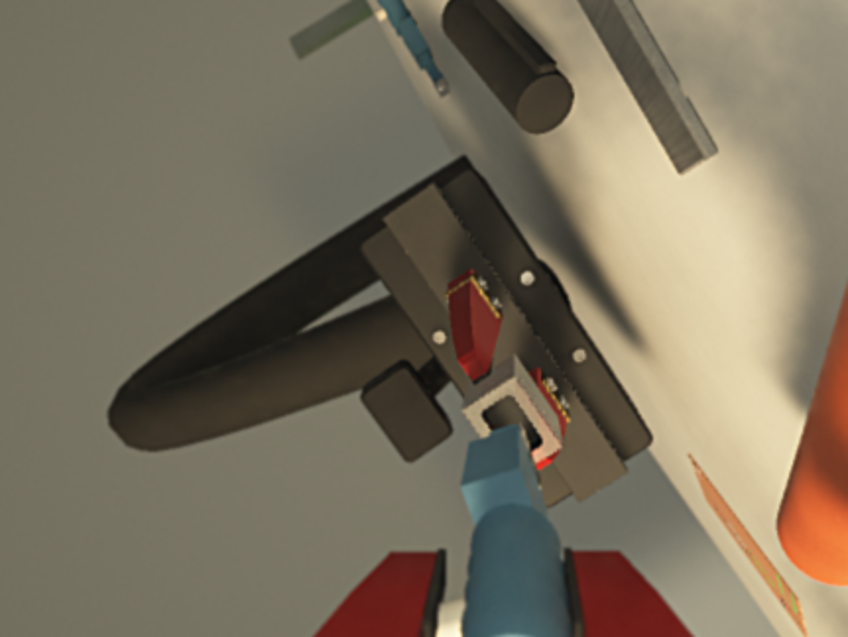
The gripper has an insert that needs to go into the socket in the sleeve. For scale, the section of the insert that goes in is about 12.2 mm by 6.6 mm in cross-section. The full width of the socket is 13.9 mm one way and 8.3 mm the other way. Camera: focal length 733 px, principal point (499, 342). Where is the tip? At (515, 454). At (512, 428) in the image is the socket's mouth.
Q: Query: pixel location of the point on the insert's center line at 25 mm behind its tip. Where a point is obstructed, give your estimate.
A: (515, 504)
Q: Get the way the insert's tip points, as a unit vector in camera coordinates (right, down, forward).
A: [0.02, -0.18, 0.98]
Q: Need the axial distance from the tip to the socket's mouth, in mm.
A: 18.4
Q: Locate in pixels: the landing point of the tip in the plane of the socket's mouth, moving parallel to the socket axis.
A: (515, 427)
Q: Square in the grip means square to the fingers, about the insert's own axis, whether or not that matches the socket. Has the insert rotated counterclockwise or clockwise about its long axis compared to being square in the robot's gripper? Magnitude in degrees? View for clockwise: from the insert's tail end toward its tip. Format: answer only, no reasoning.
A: 18 degrees counterclockwise
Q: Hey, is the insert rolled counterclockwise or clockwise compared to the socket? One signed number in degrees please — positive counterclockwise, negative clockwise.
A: -15
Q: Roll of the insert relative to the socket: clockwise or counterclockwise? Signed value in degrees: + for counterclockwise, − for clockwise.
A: -15
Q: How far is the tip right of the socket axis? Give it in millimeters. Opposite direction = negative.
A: 0.8
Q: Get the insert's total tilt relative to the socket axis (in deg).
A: 0
